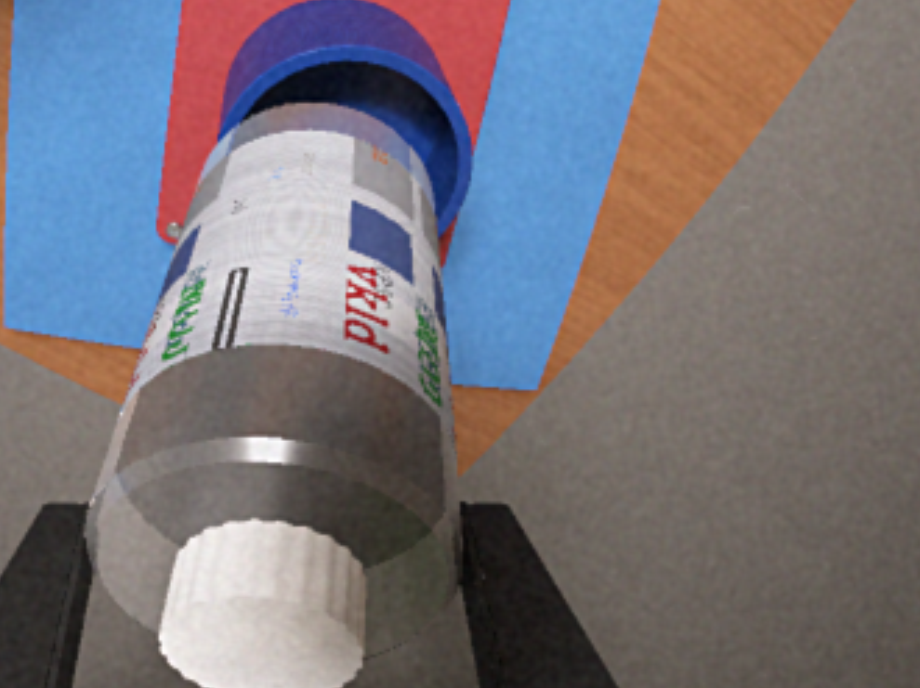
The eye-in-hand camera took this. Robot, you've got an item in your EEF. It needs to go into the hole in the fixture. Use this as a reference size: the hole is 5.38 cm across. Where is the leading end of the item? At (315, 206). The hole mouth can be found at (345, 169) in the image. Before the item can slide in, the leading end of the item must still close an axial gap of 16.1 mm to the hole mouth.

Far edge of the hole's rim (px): (355, 266)
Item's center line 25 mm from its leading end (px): (307, 271)
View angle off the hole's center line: 26°
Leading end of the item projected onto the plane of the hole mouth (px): (312, 174)
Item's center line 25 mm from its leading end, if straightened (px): (319, 266)
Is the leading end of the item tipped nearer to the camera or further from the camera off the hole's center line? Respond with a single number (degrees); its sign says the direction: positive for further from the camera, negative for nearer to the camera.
-2
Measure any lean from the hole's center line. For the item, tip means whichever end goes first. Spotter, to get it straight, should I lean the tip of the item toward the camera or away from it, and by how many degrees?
Away from the camera, 2°
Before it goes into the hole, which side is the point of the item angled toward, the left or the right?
It's angled toward the right.
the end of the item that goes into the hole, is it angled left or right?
right
